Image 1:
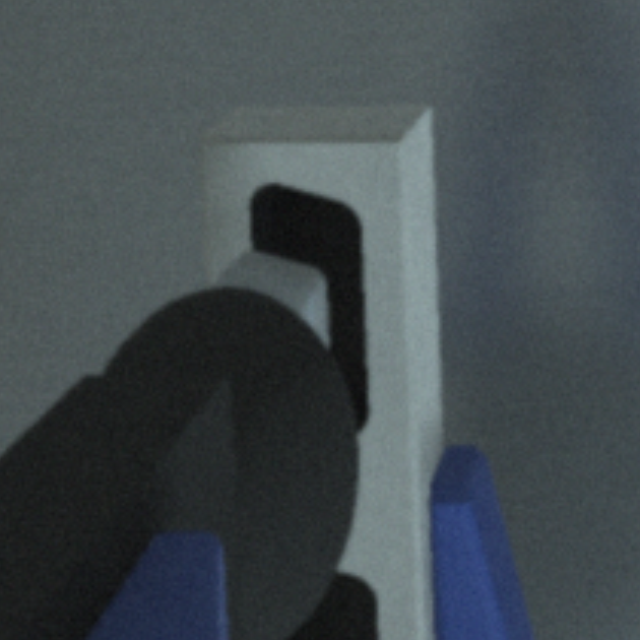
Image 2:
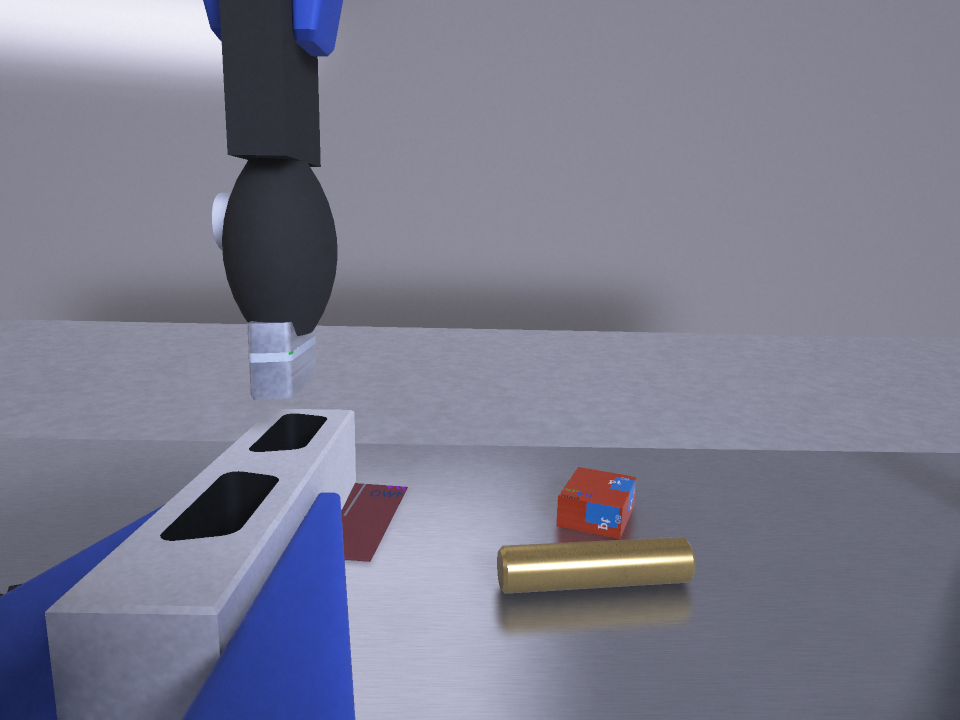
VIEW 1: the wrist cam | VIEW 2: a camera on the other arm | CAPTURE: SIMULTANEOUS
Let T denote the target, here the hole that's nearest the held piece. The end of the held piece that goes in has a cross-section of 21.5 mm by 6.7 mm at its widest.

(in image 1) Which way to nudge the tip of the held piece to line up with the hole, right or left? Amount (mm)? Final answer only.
left, 0.1 mm
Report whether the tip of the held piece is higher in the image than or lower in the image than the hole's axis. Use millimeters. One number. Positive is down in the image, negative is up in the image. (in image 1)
2.1
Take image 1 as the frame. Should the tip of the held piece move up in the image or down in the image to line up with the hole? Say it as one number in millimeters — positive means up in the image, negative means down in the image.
2.1
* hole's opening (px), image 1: (310, 321)
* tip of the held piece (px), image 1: (290, 375)
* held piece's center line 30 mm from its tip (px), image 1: (203, 500)
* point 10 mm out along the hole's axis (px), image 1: (287, 353)
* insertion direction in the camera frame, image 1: [-0.02, -0.18, 0.98]
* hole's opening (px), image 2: (292, 431)
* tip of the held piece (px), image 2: (287, 386)
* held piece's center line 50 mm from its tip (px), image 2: (276, 97)
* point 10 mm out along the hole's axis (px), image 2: (290, 379)
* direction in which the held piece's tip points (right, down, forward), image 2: [-0.02, 0.98, 0.20]
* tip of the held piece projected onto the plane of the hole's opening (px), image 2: (289, 434)
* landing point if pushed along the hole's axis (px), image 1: (312, 345)
